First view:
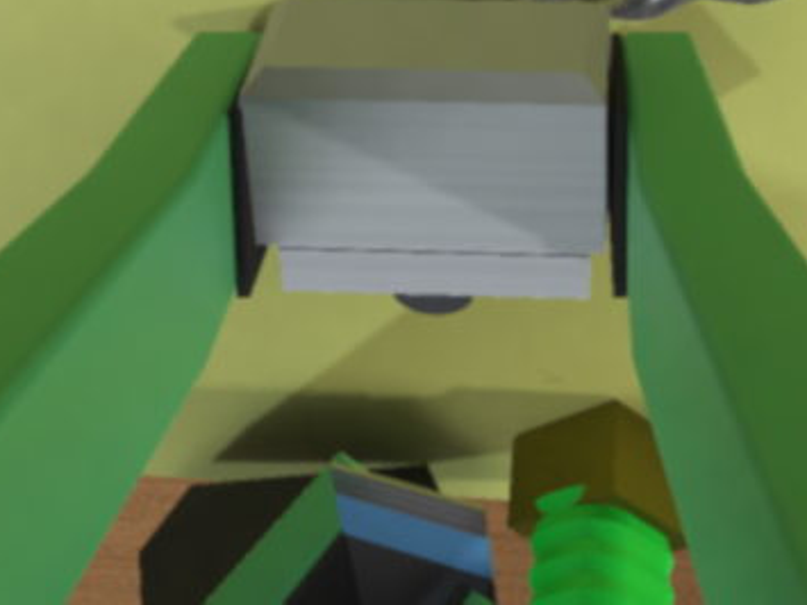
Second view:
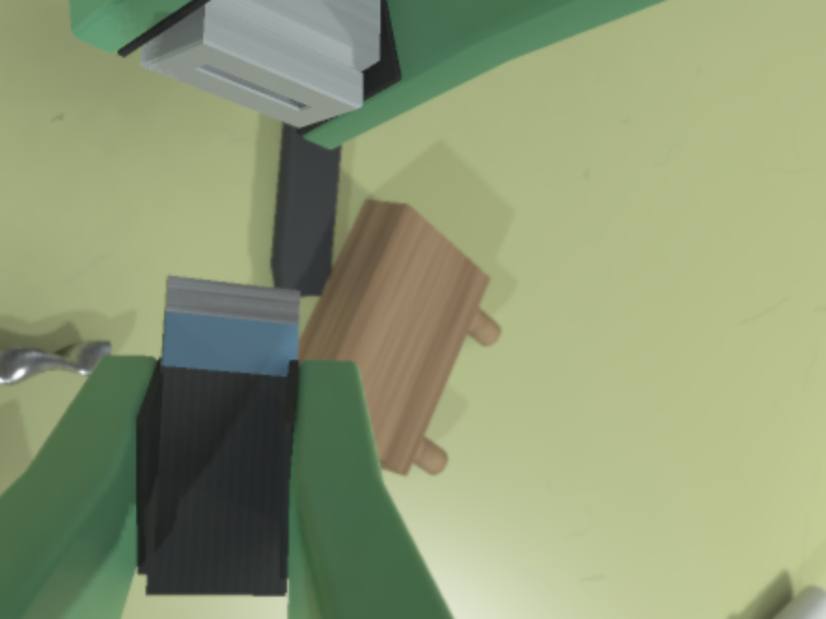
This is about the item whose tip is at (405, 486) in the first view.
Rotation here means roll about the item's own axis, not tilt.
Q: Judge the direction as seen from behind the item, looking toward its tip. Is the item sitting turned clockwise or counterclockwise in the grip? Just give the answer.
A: clockwise
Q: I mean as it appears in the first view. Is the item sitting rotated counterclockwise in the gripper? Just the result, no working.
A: yes
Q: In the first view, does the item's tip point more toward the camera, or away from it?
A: toward
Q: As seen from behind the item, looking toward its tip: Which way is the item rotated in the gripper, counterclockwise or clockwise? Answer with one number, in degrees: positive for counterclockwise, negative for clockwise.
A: -28
